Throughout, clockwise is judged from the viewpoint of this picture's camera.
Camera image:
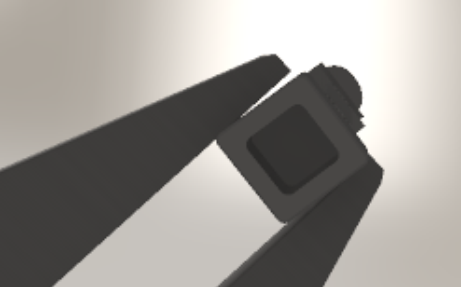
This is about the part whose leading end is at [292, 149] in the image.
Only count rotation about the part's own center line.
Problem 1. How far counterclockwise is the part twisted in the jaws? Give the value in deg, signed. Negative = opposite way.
-5

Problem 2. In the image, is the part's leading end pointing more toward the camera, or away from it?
toward

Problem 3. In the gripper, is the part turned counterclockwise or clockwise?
clockwise
